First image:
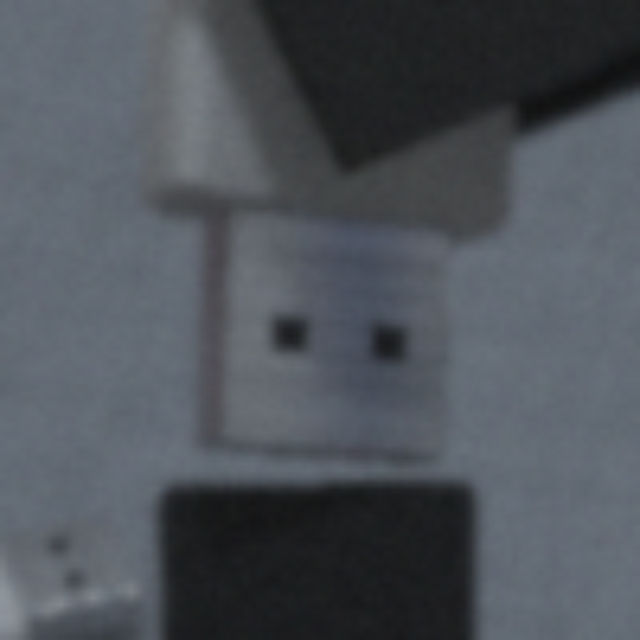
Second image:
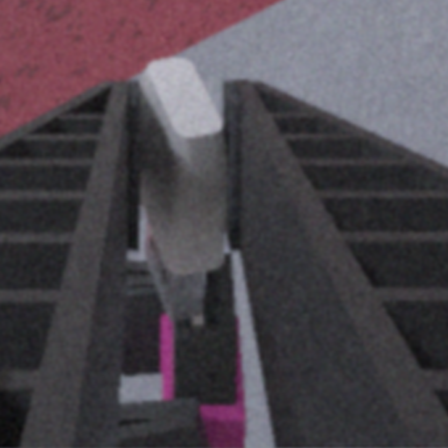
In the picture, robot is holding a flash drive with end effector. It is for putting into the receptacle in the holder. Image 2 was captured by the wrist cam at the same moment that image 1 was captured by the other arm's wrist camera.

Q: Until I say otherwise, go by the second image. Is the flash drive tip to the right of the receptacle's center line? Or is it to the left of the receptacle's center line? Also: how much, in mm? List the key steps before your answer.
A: Tip at (172, 285), receptacle at (204, 292)
Gap along the axis ≈ 1.3 mm
Pushed straight in, it lands at (172, 292)
Its miss has a component of 31.3 px to the left
Scale that way ≈ 7.48 px/mm
Offset = 31.3 / 7.48 = 4.2 mm
=> left, 4.2 mm
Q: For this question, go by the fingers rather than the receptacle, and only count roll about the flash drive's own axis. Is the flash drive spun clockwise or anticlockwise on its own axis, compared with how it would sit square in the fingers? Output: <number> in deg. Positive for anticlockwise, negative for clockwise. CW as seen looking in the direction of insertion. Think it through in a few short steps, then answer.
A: Across its tip, its midline runs from (156, 288) to (189, 282)
Square in the fingers, that would run from (156, 285) to (189, 285)
So it's rolled about 16° anticlockwise
=> 16
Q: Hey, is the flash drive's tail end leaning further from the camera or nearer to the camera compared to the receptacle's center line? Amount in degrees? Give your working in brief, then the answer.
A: Tip at (172, 285)
30 mm back along its center line: (182, 114)
If it were straight, that would be at (174, 106)
The difference has a component of 7.8 px nearer to the camera
At about 5.13 px/mm, that's 7.8 / 5.13 = 1.5 mm
Its tail end leans asin(1.5 / 30) = 3° that way, so its tip points further from the camera
=> nearer, 3°
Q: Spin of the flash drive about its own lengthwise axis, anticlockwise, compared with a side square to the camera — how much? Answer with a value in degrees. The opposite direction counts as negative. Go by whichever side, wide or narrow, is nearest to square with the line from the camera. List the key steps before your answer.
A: Across its tip, its midline runs from (156, 288) to (189, 282)
Square to the camera, that would run from (156, 284) to (189, 286)
So it's rolled about 20° anticlockwise
=> 20
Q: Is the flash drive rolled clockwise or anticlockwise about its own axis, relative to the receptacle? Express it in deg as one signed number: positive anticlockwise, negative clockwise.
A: 17
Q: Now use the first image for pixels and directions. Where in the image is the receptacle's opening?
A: (312, 486)
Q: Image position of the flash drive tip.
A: (318, 455)
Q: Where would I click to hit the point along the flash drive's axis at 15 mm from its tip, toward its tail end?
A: (329, 164)
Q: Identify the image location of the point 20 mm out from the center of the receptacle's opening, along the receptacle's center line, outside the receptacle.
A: (307, 105)
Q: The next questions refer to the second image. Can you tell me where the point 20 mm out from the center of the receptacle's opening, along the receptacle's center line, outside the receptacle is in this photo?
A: (207, 178)
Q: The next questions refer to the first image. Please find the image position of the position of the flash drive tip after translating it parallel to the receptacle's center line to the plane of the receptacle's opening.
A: (319, 481)
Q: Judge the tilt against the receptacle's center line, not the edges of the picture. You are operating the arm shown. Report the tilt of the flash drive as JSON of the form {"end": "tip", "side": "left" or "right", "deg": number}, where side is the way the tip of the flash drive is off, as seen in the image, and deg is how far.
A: {"end": "tip", "side": "left", "deg": 3}
